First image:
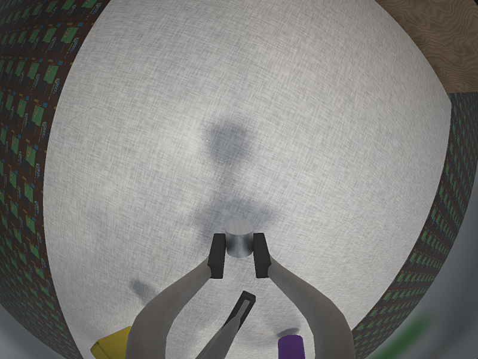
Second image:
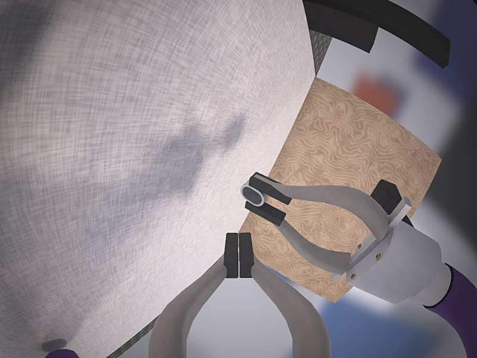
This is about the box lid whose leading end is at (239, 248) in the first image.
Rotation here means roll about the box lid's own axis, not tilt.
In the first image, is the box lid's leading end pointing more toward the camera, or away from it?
away
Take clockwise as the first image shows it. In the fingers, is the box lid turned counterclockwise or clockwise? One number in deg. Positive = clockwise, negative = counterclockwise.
-7
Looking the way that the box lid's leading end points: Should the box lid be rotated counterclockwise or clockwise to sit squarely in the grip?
clockwise
